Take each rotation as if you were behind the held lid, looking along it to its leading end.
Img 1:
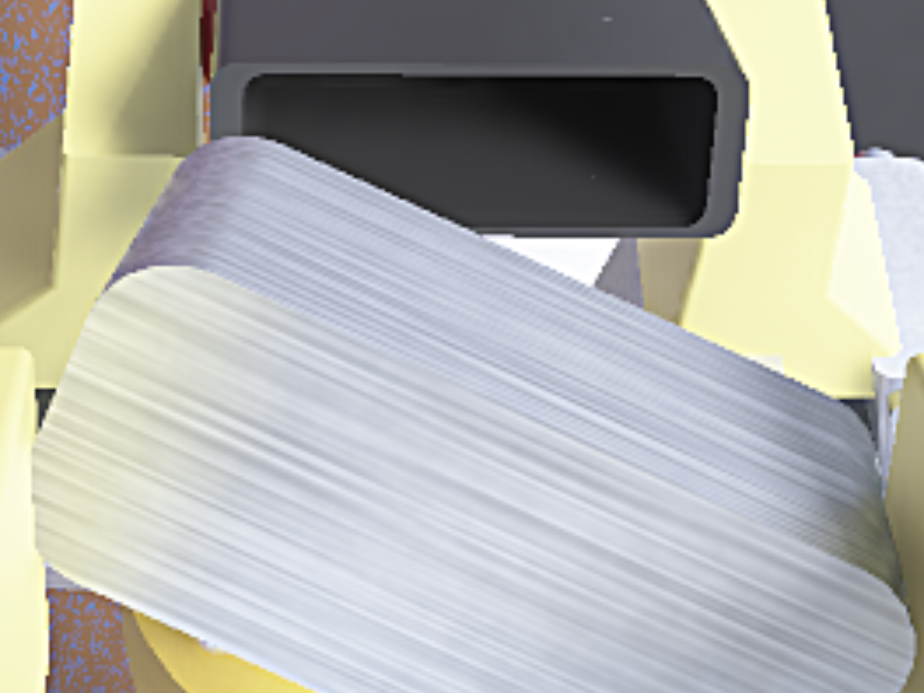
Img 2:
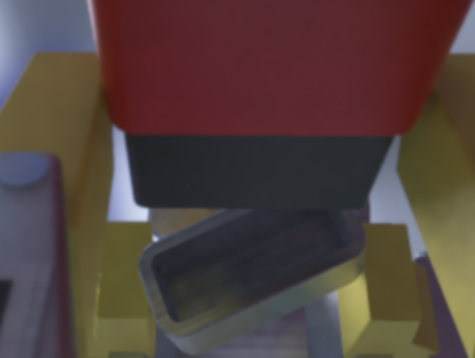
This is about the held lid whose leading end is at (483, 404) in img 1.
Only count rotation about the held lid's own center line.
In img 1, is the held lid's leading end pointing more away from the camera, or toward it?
away
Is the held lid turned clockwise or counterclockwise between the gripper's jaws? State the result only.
clockwise
